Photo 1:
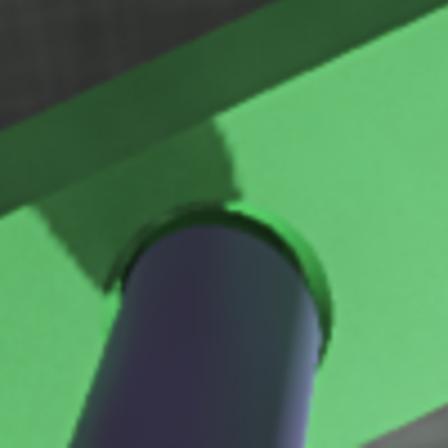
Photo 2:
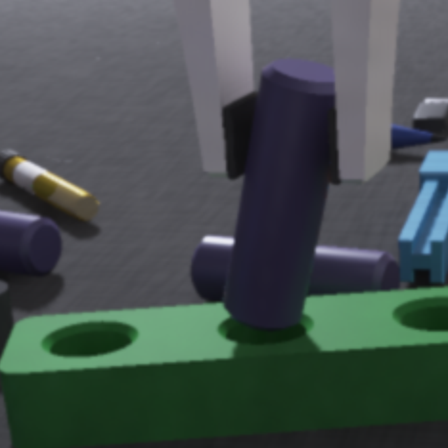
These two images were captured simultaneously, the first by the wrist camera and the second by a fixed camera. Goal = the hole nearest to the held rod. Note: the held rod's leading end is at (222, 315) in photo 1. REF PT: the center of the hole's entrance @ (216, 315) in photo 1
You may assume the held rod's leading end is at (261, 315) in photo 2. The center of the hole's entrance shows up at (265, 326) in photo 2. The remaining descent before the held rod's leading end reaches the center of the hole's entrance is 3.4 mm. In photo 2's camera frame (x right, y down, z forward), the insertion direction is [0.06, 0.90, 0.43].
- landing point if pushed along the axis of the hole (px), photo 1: (217, 297)
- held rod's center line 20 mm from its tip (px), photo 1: (192, 434)
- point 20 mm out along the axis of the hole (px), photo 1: (243, 436)

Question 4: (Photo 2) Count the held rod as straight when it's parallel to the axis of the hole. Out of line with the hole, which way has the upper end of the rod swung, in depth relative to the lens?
Toward the lens

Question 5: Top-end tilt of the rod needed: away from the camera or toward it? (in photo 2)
The top end needs tilting 6.4° away from the camera.

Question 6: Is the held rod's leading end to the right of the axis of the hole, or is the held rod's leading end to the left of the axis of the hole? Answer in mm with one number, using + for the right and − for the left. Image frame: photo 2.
-0.9

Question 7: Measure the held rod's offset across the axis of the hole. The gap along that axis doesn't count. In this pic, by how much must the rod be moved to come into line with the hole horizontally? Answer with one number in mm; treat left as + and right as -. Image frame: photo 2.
-0.9 mm
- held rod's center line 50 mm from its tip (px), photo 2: (298, 116)
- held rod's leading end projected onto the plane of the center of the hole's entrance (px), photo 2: (262, 328)
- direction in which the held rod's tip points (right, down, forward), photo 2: [-0.17, 0.84, 0.51]

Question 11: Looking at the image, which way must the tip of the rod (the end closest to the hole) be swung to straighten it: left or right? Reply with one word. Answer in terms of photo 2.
right

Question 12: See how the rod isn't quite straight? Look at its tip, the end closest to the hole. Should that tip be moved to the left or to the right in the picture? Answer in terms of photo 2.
Right
